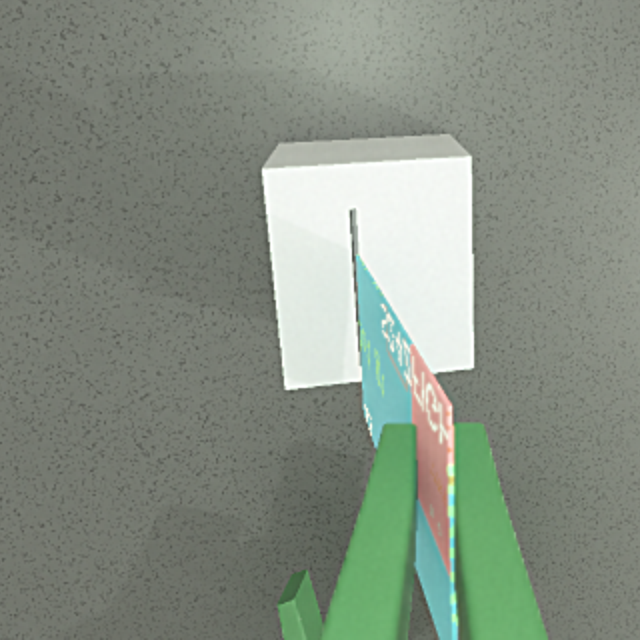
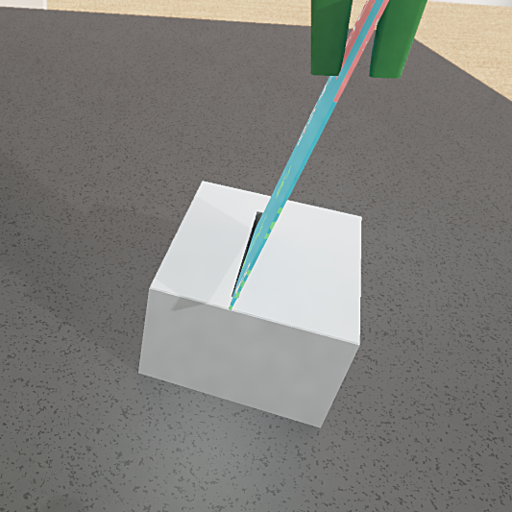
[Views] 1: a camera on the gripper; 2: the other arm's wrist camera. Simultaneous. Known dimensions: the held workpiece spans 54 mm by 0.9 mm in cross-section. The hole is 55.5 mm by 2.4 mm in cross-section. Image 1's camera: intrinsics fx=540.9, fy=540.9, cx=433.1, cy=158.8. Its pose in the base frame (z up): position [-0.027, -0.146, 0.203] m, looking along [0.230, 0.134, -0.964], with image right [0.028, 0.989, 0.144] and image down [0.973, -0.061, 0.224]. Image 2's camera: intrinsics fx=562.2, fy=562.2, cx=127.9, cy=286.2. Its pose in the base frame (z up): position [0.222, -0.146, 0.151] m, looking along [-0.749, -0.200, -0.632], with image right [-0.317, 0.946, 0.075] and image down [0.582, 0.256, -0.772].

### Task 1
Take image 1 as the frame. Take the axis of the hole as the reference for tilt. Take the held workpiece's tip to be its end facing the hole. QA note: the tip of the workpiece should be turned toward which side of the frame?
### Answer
Right

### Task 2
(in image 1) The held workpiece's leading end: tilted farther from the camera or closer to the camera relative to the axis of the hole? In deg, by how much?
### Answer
5 deg farther

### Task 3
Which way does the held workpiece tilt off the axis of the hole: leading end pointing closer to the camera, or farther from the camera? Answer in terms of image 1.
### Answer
farther

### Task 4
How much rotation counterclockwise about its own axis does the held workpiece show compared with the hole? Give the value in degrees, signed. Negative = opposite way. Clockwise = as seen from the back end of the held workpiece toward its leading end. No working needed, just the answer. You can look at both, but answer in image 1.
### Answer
-1

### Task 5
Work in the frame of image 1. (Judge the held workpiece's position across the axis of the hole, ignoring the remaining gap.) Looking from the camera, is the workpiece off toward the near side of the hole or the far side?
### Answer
Far side

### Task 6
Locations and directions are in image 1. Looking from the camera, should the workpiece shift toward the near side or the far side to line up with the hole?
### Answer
Near side

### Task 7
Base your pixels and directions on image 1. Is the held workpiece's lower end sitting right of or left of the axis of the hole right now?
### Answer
right

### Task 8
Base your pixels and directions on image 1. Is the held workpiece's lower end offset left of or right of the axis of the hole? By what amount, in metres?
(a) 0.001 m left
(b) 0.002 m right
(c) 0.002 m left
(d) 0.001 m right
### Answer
d
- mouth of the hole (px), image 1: (357,289)
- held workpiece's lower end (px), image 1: (361,334)
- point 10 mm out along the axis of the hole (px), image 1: (358,304)
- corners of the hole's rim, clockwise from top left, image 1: (348,208), (356,208), (366,364), (359,365)
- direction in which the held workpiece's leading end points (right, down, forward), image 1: [-0.31, -0.13, 0.94]
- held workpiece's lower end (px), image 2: (244,264)
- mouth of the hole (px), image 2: (248,250)
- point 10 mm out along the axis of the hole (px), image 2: (254,226)
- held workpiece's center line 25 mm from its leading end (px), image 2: (276,199)
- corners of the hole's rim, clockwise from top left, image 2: (256,211), (262,212), (238,298), (231,296)
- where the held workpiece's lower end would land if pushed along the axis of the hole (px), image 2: (242,273)
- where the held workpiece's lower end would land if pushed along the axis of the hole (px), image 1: (361,329)
